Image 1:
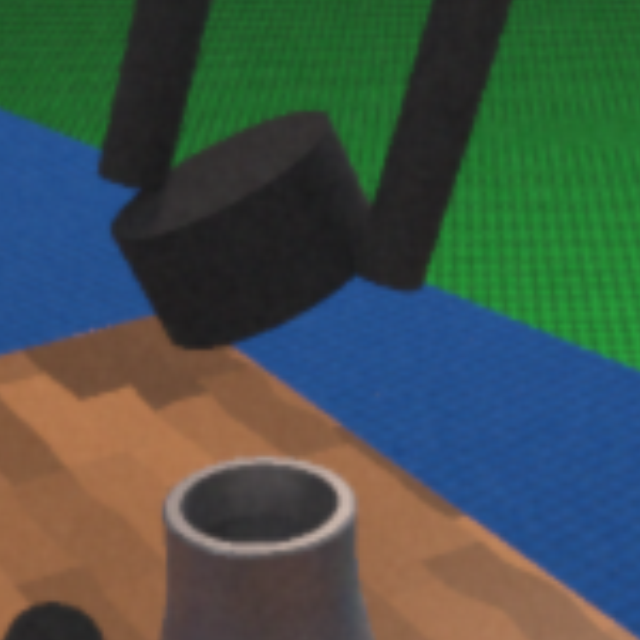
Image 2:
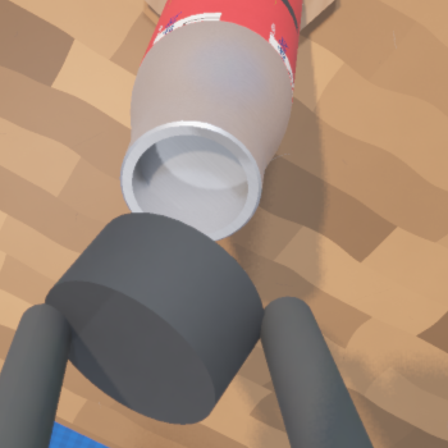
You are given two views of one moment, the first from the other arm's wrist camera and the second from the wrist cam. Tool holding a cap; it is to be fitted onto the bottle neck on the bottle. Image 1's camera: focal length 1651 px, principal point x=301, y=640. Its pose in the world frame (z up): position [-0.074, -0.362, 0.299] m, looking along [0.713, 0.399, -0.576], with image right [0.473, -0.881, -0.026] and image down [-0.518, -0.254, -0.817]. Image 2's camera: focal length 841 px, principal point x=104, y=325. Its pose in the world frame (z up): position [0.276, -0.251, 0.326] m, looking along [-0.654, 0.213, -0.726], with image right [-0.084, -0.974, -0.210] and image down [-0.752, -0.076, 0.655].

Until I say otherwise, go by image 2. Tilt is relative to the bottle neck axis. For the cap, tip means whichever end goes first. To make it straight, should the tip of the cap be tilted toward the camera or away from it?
The tip should be tilted 15° away from the camera.
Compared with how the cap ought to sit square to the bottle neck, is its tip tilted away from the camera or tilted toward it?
Toward it
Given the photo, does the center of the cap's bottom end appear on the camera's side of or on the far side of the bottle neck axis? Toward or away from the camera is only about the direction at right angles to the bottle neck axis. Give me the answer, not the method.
Camera's side
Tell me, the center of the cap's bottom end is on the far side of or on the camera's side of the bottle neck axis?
Camera's side
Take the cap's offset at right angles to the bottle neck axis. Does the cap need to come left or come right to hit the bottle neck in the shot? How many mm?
Left, 3.3 mm
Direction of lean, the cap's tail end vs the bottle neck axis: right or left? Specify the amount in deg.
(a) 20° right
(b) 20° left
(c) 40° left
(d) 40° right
b
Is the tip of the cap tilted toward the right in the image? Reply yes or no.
yes
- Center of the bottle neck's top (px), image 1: x=259, y=502
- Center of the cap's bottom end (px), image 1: x=274, y=284
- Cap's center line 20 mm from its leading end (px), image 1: x=222, y=181
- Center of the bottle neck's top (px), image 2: x=189, y=187
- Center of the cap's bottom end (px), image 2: x=179, y=286
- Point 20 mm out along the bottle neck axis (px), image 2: x=177, y=231
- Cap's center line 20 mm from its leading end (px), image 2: x=130, y=351
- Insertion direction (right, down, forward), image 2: [0.21, -0.65, 0.73]
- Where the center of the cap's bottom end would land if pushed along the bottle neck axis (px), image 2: x=204, y=180
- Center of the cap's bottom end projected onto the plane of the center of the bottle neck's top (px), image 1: x=283, y=501
